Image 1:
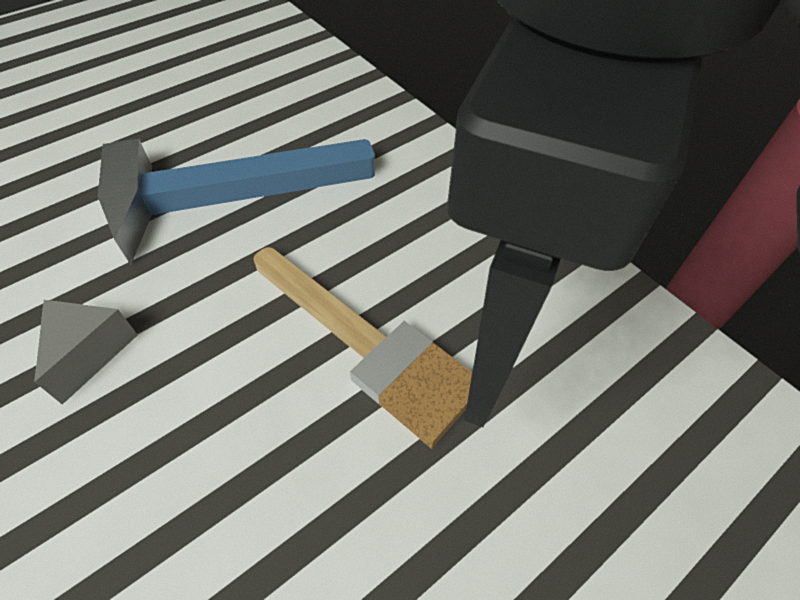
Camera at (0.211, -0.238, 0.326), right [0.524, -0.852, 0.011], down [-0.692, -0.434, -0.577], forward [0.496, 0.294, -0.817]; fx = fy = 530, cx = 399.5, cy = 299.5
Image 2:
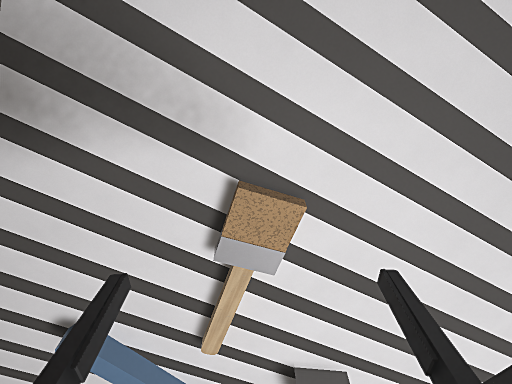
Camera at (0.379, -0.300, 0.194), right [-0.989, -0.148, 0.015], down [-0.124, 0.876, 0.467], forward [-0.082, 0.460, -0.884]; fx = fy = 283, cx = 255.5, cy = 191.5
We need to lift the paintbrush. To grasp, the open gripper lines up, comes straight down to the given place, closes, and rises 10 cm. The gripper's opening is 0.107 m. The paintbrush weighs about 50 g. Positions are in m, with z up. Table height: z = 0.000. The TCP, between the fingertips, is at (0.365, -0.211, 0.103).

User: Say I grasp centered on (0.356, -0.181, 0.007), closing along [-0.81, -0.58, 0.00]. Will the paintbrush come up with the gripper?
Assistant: No
